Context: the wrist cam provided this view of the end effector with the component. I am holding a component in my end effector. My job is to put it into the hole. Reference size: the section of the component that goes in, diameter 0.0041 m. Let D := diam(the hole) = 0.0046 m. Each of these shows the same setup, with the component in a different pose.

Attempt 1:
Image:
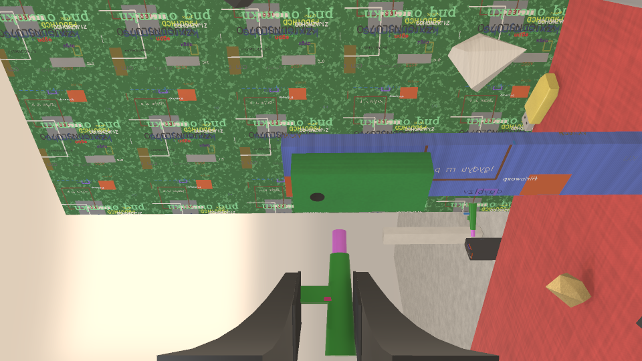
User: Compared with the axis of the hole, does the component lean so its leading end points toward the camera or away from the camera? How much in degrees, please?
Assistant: Toward, 16°
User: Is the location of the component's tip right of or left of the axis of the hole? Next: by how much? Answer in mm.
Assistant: Right, 6.4 mm
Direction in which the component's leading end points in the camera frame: [0.00, -0.93, 0.38]

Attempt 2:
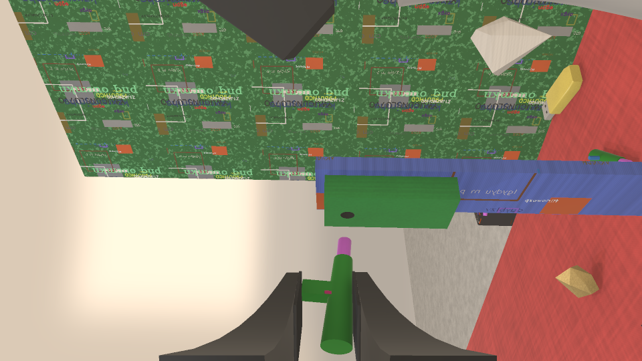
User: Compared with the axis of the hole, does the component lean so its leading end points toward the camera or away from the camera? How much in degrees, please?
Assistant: Away, 12°
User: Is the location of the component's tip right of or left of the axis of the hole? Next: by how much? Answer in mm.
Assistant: Left, 0.9 mm
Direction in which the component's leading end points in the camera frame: [0.10, -0.71, 0.70]

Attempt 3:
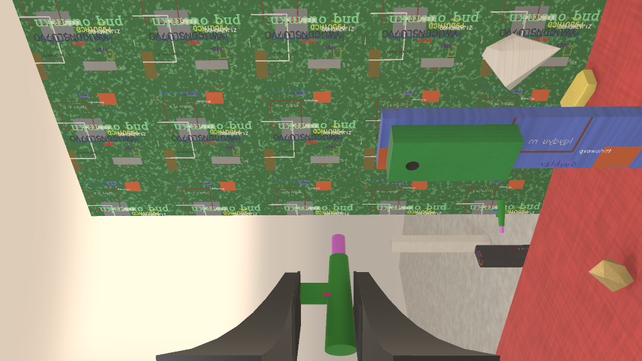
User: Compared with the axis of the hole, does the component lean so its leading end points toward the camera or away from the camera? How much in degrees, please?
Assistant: 0°
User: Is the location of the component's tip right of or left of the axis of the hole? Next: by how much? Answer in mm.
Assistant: Left, 25.2 mm
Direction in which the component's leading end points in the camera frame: [0.00, -0.78, 0.63]

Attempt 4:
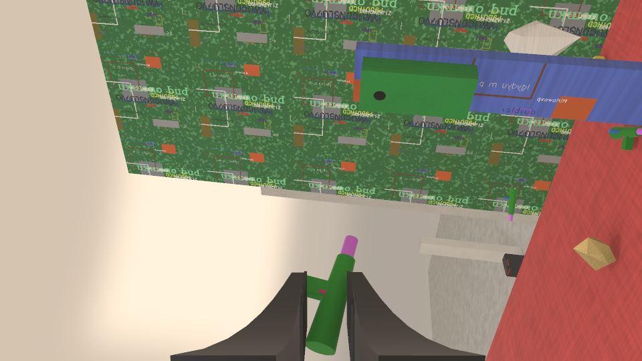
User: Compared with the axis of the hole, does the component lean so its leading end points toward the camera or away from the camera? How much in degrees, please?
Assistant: 0°
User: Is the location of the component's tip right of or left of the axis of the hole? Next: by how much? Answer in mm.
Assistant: Left, 4.2 mm
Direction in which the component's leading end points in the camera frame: [0.28, -0.75, 0.59]

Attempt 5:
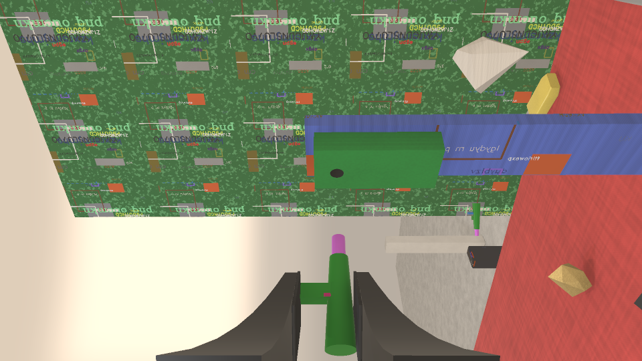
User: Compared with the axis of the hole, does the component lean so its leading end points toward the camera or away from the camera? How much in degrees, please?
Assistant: 0°
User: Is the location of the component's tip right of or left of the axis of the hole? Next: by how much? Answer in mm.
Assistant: 0.0 mm
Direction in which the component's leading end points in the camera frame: [0.00, -0.78, 0.63]

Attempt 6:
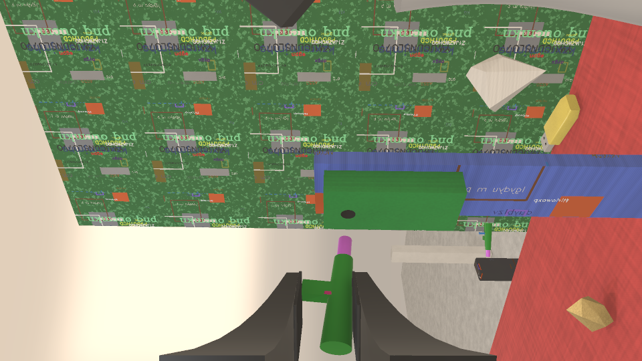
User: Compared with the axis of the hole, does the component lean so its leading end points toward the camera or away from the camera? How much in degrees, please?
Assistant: Away, 3°
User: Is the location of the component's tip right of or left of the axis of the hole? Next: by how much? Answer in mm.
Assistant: Left, 1.0 mm
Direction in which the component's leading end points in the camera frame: [0.10, -0.73, 0.67]

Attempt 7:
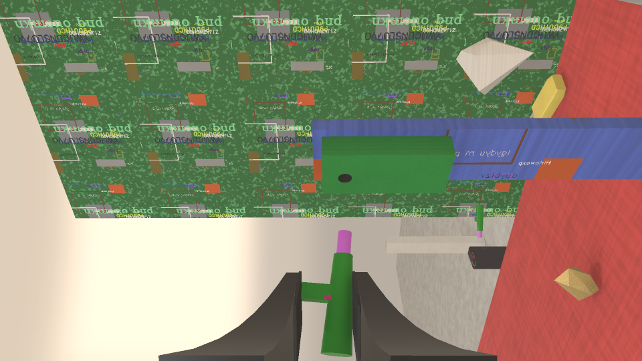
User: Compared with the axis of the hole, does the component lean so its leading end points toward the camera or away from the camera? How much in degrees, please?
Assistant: Toward, 13°
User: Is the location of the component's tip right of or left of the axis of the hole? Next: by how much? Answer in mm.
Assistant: Left, 0.6 mm
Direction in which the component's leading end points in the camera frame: [0.09, -0.90, 0.43]

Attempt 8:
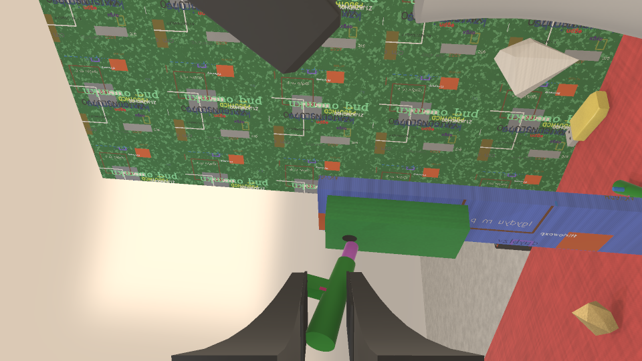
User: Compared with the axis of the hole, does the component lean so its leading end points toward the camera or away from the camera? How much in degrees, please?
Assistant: Away, 15°
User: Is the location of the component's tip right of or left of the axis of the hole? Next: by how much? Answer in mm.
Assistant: Right, 0.9 mm
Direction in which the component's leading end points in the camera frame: [0.29, -0.62, 0.73]
